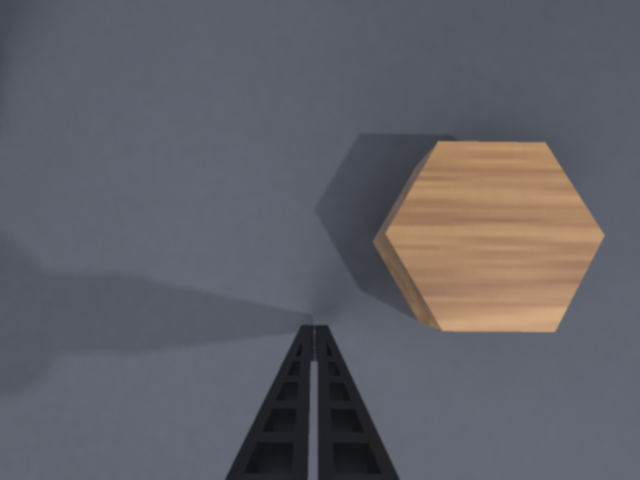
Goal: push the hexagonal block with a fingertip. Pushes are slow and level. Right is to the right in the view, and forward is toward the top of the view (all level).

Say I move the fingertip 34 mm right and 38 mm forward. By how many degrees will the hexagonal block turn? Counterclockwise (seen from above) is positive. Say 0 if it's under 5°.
-12

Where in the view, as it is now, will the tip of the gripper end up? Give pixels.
[401, 232]
